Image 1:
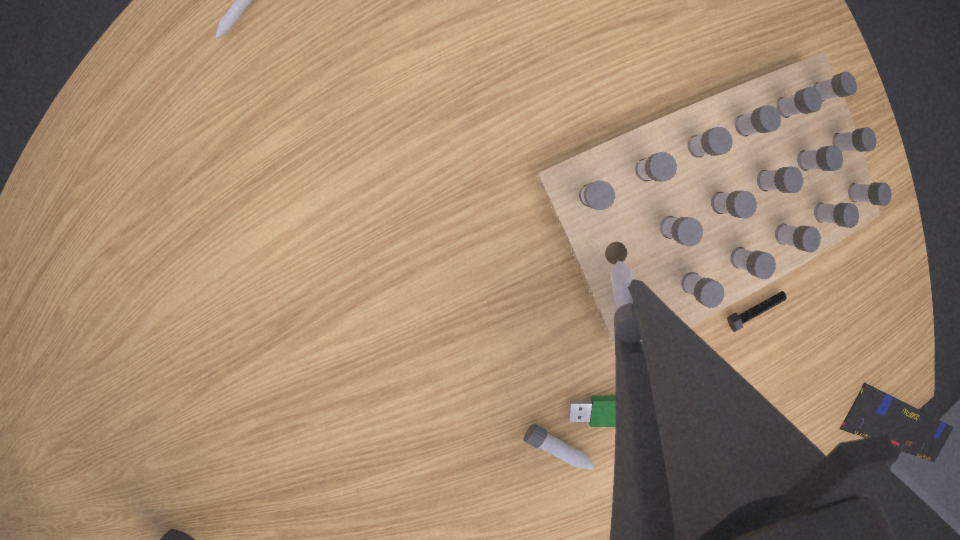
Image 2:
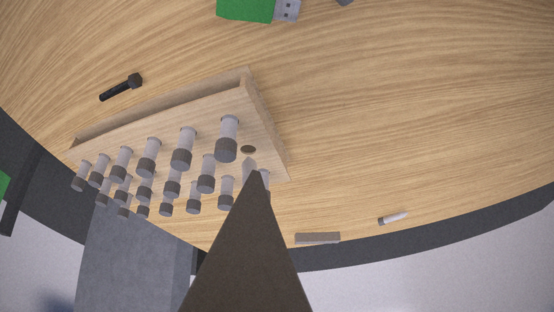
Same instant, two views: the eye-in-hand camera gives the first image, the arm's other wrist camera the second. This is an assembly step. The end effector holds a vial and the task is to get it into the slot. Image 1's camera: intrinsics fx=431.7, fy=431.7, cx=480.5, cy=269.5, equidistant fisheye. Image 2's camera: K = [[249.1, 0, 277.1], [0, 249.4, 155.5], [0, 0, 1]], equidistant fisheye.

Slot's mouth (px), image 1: (616, 253)
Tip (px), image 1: (619, 263)
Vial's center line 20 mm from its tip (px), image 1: (624, 289)
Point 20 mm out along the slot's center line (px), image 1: (626, 259)
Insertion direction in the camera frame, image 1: [0.10, -0.17, 0.98]
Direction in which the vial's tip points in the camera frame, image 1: [0.16, -0.54, 0.83]
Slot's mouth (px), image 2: (248, 149)
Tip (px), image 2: (248, 157)
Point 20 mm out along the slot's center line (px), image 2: (246, 175)
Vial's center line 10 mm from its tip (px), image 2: (249, 166)
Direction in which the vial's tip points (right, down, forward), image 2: [-0.15, -0.52, 0.84]
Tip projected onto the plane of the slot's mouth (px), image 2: (249, 147)
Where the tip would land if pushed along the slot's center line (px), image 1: (615, 260)

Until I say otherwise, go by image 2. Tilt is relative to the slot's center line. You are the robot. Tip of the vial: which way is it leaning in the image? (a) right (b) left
b

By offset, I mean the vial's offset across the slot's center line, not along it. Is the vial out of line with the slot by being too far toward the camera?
Yes

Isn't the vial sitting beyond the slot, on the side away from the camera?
No

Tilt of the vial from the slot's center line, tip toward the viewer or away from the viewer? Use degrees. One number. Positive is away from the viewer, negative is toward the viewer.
22.6

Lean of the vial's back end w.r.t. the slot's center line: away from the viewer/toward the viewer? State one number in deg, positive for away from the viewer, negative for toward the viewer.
-22.6
